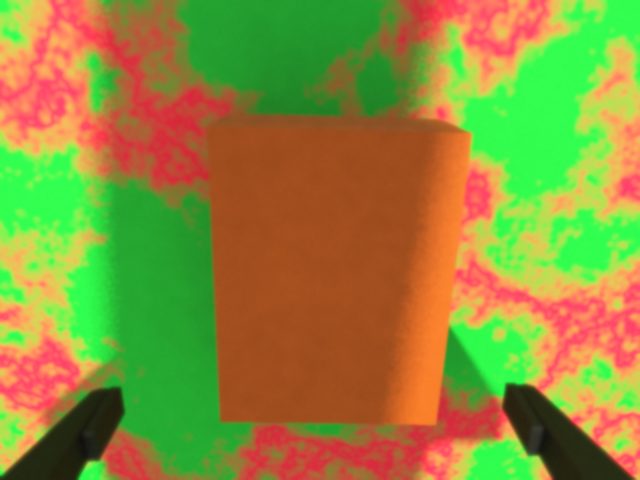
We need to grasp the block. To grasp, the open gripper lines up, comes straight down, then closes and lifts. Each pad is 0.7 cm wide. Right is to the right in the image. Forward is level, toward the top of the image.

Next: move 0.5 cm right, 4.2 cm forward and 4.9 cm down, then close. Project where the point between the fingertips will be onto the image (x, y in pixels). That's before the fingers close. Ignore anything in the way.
(332, 152)

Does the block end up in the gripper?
Yes
